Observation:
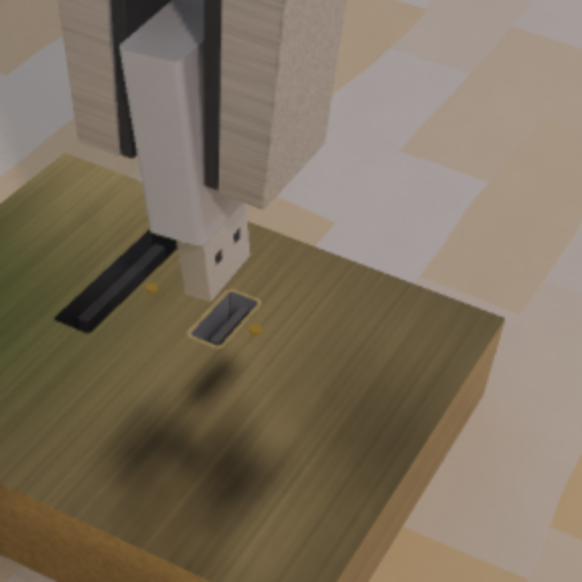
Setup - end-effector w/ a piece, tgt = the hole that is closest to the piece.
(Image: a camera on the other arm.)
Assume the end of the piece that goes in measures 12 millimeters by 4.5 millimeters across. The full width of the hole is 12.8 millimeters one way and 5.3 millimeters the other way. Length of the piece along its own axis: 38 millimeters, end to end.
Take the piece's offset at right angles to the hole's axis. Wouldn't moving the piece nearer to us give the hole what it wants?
No
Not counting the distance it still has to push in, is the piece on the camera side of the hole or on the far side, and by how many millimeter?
On the camera side, 2.7 mm.
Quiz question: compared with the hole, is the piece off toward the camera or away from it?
Toward it
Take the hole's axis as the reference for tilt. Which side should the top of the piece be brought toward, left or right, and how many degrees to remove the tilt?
Right, 7°
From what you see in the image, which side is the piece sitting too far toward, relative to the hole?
The left
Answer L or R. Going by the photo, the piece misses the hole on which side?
L
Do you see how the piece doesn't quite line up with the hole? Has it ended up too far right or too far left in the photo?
It's ended up too far left.
